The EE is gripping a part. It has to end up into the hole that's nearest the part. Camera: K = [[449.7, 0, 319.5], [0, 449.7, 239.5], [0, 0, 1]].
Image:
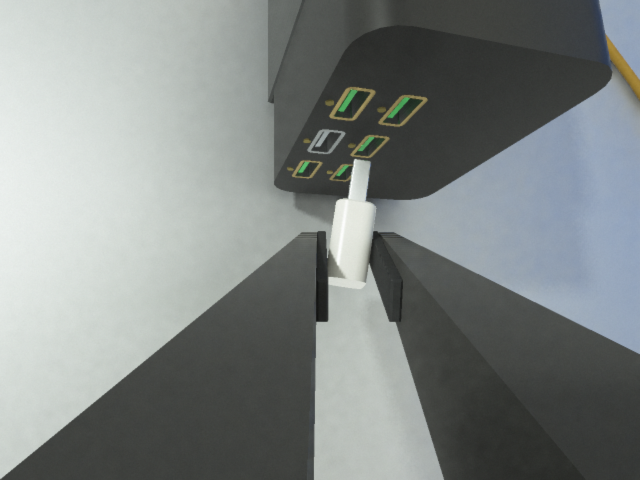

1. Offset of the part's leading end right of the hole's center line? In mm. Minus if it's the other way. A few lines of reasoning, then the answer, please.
Tip at [360, 167], hole at [369, 146]
Gap along the axis ≈ 6.4 mm
Pushed straight in, it lands at [359, 146]
Its miss has a component of 9.4 px left
Scale that way ≈ 3.58 px/mm
Offset = 9.4 / 3.58 = 2.6 mm
So: -2.6
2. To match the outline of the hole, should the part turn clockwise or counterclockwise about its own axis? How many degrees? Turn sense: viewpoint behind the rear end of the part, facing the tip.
Clockwise, 16°
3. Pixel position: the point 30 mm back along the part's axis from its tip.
[345, 274]
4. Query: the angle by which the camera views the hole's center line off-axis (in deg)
66°
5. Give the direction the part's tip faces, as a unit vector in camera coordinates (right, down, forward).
[0.15, -0.97, 0.21]
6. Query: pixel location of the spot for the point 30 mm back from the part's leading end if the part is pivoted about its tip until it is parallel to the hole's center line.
[365, 275]
